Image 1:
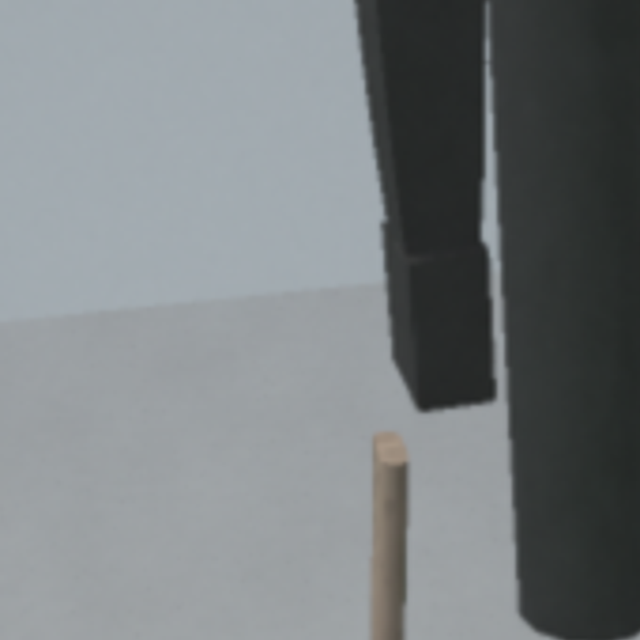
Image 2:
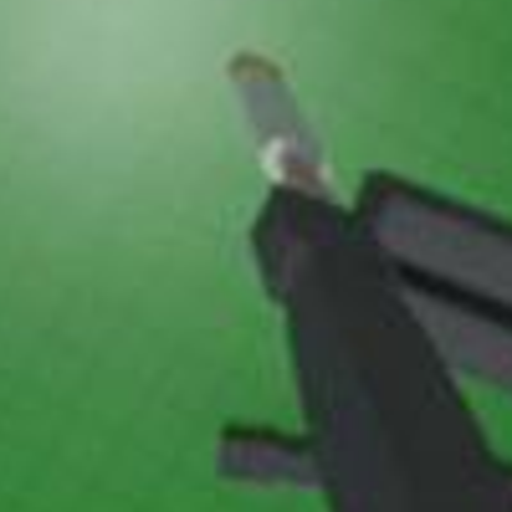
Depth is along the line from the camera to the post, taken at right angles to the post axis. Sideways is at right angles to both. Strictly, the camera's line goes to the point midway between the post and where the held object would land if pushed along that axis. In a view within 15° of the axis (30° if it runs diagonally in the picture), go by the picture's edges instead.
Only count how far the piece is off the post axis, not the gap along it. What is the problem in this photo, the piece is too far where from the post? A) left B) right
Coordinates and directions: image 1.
B
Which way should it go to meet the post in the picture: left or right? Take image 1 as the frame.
Left
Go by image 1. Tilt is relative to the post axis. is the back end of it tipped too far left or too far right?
left
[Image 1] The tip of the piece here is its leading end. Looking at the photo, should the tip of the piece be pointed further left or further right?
It should be pointed further left.
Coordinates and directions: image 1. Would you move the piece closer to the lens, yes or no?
Yes
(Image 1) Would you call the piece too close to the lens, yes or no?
No
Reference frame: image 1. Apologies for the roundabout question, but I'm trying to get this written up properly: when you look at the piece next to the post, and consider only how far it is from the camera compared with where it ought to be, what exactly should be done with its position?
Move it closer to the camera
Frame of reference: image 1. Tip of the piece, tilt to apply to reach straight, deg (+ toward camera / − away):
7.5°
